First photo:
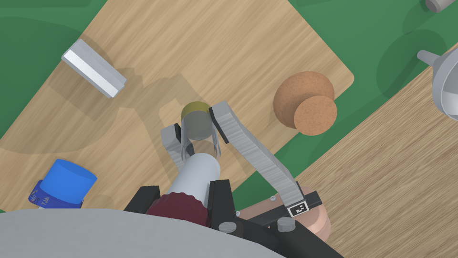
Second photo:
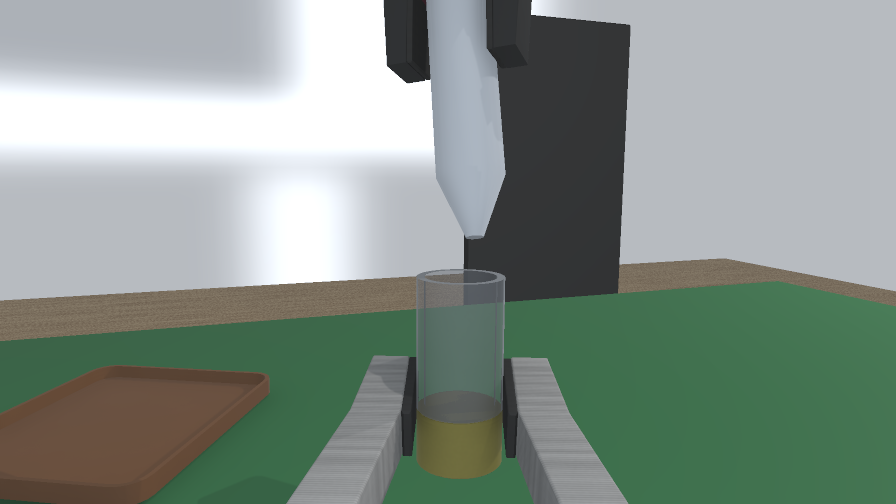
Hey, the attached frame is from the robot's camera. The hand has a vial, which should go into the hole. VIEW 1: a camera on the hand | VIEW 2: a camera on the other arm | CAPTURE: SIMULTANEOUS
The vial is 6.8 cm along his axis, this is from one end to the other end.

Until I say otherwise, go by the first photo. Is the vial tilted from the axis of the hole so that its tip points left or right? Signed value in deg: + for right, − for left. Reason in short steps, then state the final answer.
Tip at (206, 160)
50 mm back along its center line: (186, 204)
If it were straight, that would be at (216, 235)
The difference has a component of 25.5 px left
At about 2.82 px/mm, that's 25.5 / 2.82 = 9.0 mm
Its back end leans asin(9.0 / 50) = 10° that way, so its tip points right
So: 10
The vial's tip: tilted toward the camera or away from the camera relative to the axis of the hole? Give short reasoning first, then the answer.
Tip at (206, 160)
50 mm back along its center line: (186, 204)
If it were straight, that would be at (216, 235)
The difference has a component of 29.1 px toward the camera
At about 2.11 px/mm, that's 29.1 / 2.11 = 13.8 mm
Its back end leans asin(13.8 / 50) = 16° that way, so its tip points away from the camera
So: away
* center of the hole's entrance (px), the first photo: (201, 154)
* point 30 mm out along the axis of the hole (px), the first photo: (204, 190)
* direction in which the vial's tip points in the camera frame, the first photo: [0.07, -0.22, 0.97]
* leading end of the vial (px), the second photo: (474, 237)
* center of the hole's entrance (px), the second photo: (460, 276)
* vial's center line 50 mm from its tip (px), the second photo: (461, 39)
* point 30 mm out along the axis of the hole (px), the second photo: (462, 144)
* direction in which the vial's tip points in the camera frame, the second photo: [0.06, 0.98, -0.19]
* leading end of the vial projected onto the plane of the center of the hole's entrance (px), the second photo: (474, 275)
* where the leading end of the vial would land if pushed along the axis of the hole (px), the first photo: (205, 150)
